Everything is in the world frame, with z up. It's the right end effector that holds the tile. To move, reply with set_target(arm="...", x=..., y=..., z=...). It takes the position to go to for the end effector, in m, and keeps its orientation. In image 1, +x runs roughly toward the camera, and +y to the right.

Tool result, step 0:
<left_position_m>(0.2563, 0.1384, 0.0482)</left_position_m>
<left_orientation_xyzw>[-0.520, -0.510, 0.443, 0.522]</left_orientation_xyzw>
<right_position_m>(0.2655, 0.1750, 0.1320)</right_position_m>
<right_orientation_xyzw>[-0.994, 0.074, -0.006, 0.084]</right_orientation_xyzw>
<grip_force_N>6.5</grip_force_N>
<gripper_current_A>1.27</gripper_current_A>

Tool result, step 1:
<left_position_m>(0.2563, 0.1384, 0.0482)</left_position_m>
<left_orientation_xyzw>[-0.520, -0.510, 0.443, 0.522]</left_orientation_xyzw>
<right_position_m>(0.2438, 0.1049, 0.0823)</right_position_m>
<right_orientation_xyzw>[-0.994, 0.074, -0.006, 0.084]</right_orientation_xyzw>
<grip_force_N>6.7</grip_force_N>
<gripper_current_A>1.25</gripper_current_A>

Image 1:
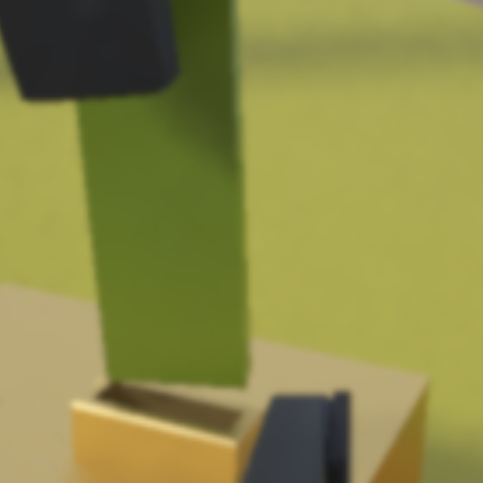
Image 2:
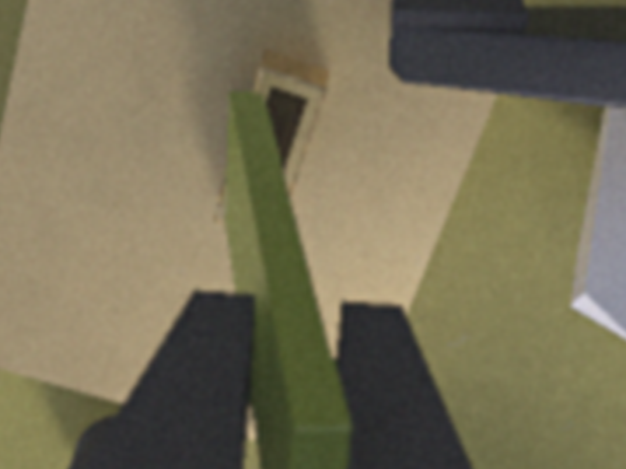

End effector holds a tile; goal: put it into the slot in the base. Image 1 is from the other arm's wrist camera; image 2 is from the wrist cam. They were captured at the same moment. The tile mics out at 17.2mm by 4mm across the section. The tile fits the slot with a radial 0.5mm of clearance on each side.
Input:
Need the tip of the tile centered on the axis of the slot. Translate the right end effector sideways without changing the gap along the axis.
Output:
set_target(arm="right", x=0.2468, y=0.1038, z=0.0823)
